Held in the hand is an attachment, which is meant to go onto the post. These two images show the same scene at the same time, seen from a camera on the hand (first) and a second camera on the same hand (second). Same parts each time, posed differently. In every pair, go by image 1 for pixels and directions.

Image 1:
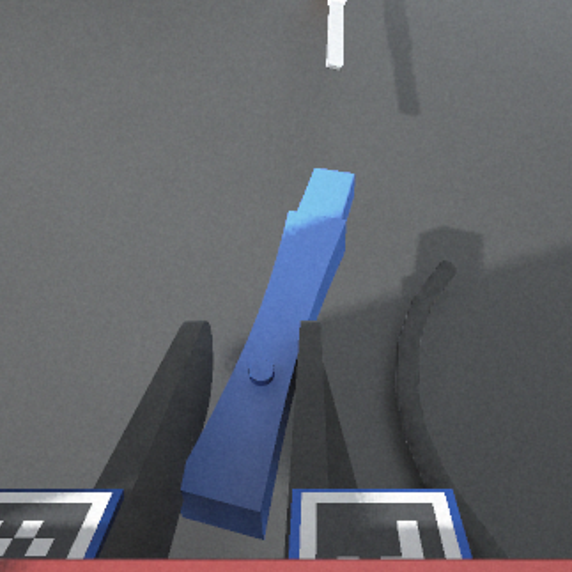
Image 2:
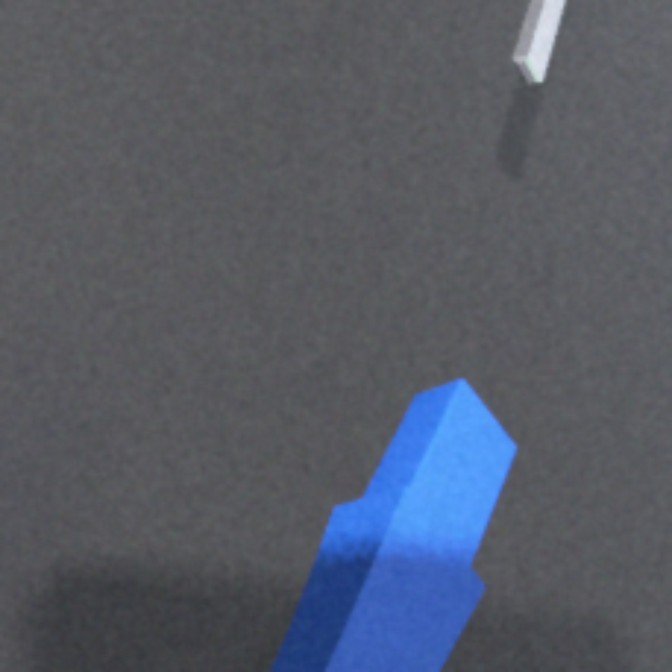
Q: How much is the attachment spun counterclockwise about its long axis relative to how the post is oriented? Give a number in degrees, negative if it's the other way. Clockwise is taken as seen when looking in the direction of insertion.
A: 15.9

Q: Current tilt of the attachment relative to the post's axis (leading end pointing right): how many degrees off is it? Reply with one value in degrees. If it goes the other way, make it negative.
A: 11.3

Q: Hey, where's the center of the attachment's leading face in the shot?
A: (334, 182)

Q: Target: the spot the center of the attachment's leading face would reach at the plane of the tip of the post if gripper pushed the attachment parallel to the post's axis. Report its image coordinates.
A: (338, 52)

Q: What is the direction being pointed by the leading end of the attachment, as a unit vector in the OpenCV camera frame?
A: [0.23, -0.60, 0.77]

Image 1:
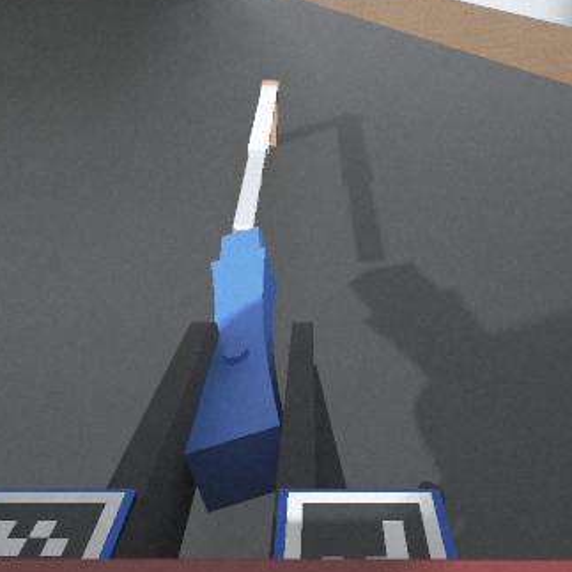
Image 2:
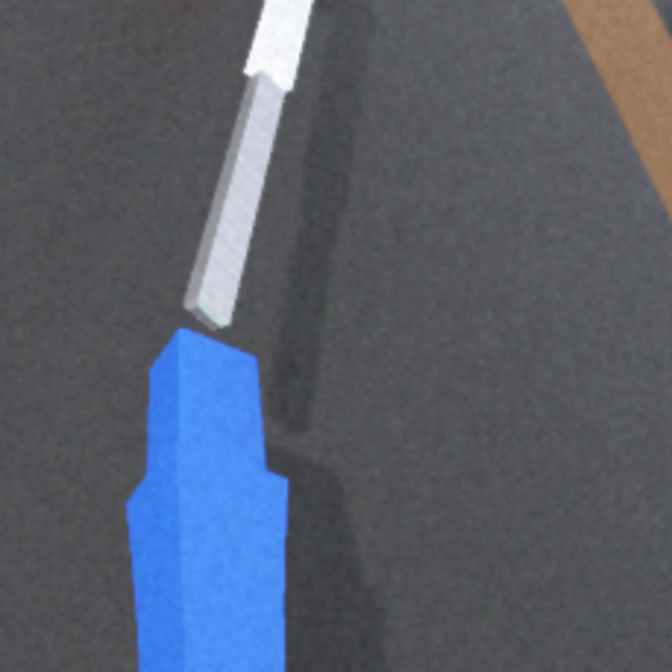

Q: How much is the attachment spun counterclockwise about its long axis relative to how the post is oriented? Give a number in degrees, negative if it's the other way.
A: 17.8

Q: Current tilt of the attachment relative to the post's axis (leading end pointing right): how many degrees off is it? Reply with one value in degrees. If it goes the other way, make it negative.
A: -3.6

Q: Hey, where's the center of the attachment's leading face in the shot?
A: (244, 243)

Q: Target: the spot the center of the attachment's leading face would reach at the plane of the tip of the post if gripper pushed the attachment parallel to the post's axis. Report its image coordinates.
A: (247, 230)

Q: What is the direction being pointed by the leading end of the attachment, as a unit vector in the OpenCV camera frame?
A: [-0.12, -0.27, 0.96]
